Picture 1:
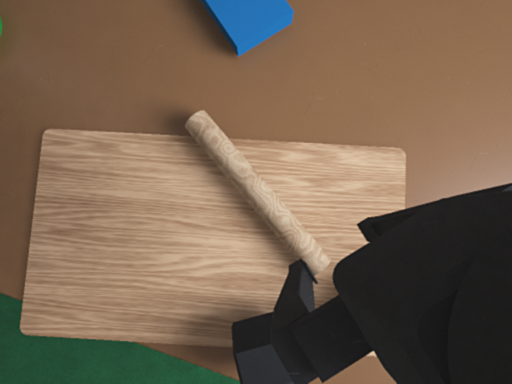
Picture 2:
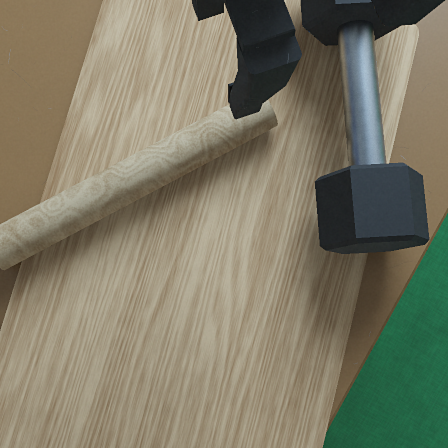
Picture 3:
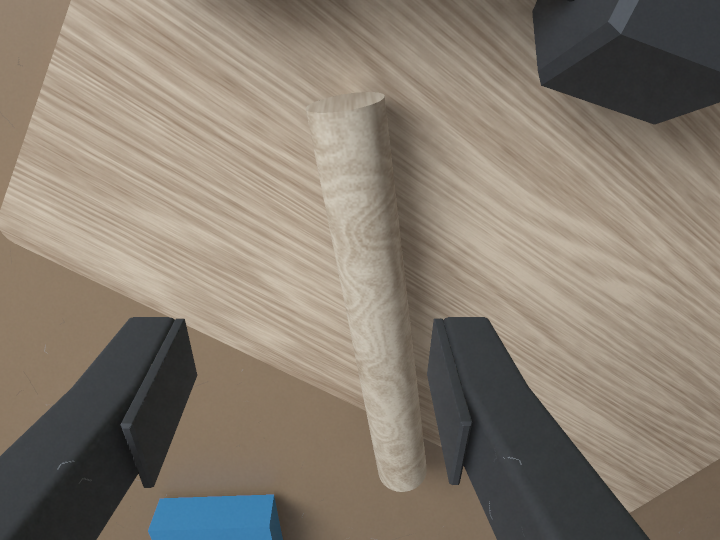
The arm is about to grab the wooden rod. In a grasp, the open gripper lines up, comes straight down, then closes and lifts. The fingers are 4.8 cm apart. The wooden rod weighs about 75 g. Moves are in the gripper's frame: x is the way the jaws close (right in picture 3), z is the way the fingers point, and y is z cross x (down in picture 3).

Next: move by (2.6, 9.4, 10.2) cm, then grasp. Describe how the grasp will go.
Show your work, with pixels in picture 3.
Open fingertips: (337, 356) and (434, 356)
Their height above the table: 0.9 cm
Way in: clear.
The fingers overlap it by 1.9 cm from their tips.
Width at the pads: 3.0 cm
Once gripped, the pads press on it about 10° from head-on.
Weight: about 75 g
Center of mass: (380, 330), 2.0 cm horizontally from the middle of where it's gripped
The pads can hold that.
Answer: It's held firmly, and lifts cleanly.
